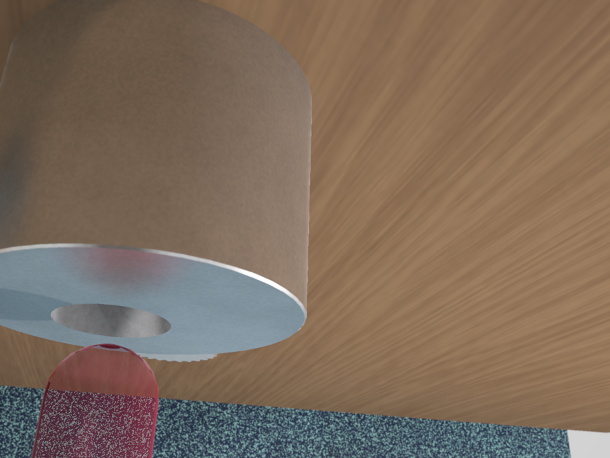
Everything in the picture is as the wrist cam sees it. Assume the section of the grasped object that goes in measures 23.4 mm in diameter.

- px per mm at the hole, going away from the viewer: 1.2
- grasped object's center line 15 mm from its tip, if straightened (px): x=99, y=417
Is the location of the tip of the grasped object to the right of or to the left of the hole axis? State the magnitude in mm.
right, 0.4 mm
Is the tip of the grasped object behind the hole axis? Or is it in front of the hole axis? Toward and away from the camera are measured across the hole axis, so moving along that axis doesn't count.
in front
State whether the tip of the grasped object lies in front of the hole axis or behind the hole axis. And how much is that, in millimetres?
in front, 6.2 mm
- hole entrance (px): x=112, y=322
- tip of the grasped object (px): x=110, y=346
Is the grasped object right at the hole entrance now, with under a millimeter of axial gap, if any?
no
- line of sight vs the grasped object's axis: 77°
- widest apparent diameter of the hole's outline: 121 px
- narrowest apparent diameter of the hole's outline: 32 px
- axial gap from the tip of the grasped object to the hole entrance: 7.1 mm
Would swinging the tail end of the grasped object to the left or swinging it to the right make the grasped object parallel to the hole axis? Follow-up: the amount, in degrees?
0°
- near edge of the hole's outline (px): x=114, y=305
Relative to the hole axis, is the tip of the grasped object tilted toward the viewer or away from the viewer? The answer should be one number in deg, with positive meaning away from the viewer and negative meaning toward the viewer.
0
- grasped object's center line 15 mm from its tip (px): x=99, y=417
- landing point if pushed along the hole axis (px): x=115, y=314
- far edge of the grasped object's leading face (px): x=109, y=348
